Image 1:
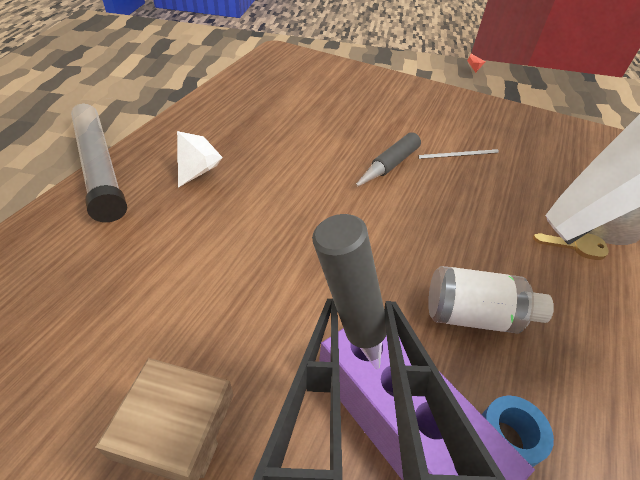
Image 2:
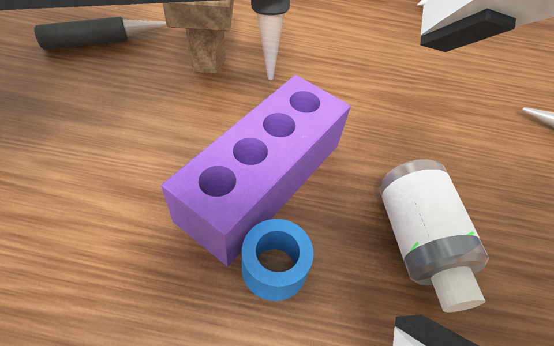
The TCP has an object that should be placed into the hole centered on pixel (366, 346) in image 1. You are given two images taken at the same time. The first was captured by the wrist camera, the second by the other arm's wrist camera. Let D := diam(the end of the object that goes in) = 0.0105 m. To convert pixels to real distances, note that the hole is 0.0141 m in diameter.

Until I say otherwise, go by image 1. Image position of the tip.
(377, 366)

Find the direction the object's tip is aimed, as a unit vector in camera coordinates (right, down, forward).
[0.22, 0.67, 0.71]

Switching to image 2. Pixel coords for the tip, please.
(270, 78)

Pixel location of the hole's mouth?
(304, 101)

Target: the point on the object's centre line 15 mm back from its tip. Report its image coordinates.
(270, 41)

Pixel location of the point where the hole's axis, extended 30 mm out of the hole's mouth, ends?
(315, 44)

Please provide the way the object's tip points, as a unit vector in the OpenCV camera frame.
[-0.01, 0.78, 0.63]

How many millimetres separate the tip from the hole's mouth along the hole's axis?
16 mm

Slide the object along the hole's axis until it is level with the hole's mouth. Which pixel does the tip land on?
(268, 107)

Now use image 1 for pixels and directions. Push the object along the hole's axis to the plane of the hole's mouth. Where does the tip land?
(371, 385)

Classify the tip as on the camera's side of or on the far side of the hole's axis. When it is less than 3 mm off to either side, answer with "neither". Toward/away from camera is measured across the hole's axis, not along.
camera's side

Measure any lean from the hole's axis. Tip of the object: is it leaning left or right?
Right.

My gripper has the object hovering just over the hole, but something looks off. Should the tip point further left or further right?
Further left.

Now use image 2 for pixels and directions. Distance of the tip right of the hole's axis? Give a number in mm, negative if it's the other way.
-16

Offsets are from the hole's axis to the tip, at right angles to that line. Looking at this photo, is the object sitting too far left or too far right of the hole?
It's sitting too far left.
